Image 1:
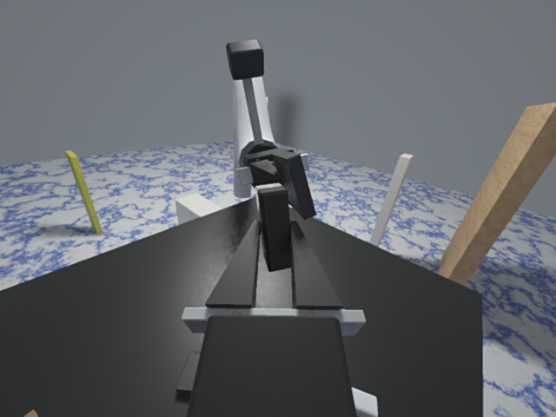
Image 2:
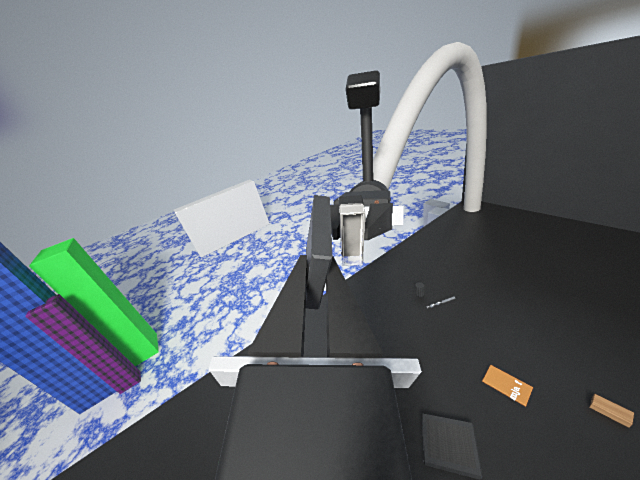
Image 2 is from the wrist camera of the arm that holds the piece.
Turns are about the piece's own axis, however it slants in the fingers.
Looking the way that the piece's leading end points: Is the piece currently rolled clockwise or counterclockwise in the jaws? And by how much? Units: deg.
Clockwise, 7°
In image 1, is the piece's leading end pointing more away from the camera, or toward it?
Toward
